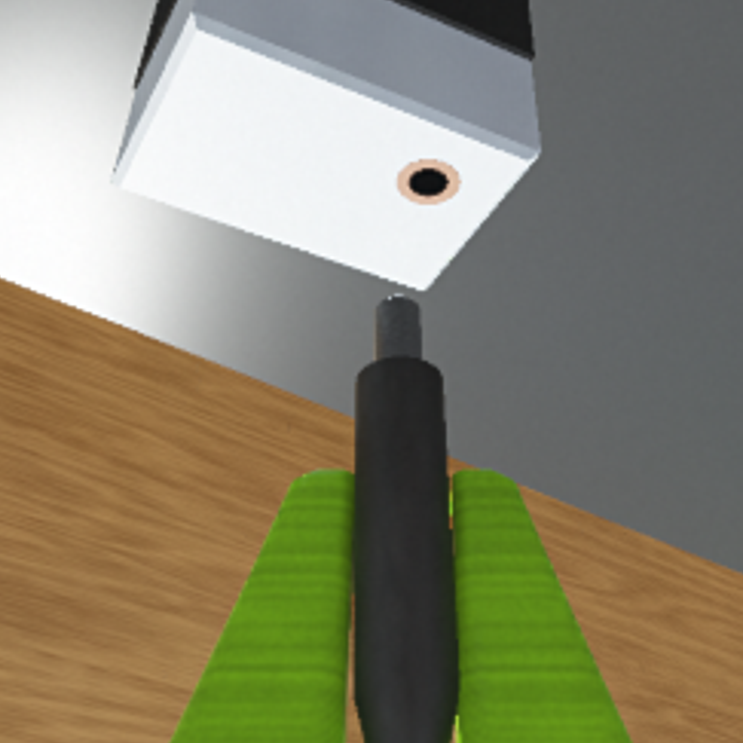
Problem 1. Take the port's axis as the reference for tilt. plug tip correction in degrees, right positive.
2
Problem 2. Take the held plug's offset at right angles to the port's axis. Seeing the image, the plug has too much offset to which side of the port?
The left
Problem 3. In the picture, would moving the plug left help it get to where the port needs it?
No
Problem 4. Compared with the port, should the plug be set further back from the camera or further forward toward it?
Further back
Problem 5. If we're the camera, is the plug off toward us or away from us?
toward us
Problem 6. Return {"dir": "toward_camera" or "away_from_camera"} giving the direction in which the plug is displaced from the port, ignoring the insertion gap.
{"dir": "toward_camera"}
